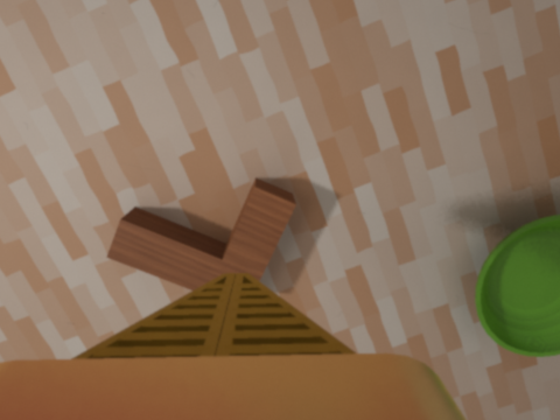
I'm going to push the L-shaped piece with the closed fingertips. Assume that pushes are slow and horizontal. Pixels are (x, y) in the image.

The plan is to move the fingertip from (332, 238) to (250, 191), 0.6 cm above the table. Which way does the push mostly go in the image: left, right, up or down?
left

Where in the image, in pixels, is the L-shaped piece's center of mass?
(213, 246)

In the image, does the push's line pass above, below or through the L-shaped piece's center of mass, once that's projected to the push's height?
Above it

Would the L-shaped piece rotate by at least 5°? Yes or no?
Yes
